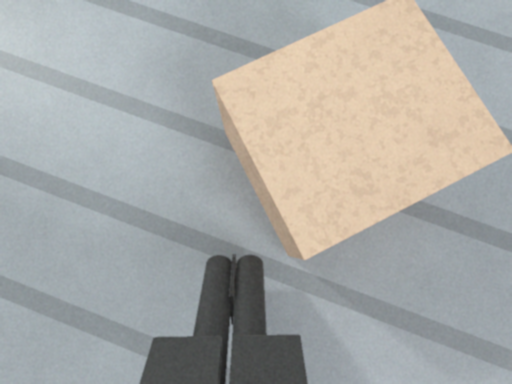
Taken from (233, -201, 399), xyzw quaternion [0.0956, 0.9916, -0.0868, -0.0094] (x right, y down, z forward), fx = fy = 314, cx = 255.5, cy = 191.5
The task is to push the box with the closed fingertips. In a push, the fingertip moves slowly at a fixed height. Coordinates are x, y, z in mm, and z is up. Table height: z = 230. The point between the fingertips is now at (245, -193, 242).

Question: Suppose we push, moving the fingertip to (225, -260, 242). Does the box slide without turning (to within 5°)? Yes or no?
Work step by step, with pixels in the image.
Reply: The push goes from (235, 268) to (250, 132).
In the image, it goes mostly up.
The center of mass is at (340, 140). Projected to the push's height, it's at (332, 150).
The push's line passes left of the center of mass.
Pushing up, left of the center of mass, turns it clockwise.
Answer: No

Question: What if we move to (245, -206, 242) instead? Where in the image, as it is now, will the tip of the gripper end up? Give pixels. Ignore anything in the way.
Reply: (230, 241)

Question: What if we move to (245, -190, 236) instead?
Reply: (236, 273)
